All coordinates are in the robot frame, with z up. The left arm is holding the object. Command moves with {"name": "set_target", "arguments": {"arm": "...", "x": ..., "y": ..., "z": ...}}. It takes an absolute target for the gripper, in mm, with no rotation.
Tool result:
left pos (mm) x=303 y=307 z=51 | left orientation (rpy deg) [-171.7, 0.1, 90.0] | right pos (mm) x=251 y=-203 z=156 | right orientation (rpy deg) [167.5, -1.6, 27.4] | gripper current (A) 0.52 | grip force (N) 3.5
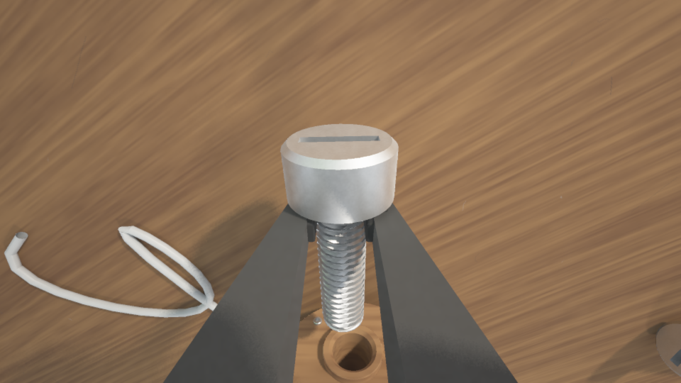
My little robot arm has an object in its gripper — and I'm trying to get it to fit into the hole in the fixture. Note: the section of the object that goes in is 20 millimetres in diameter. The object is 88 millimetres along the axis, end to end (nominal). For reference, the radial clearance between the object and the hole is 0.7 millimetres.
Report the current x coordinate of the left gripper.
303
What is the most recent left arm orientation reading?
[-171.7, 0.1, 90.0]
